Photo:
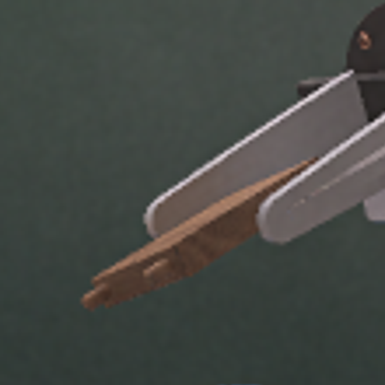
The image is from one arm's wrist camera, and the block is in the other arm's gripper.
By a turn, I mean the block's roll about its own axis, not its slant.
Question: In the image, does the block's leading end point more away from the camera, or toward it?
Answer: Toward

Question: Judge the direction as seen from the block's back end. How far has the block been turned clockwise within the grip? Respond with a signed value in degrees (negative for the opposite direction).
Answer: 15.2

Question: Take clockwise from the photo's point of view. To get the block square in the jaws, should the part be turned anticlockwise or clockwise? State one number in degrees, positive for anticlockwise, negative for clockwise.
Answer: -15.2

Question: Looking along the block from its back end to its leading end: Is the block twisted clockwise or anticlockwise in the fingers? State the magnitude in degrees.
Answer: 15.2° clockwise
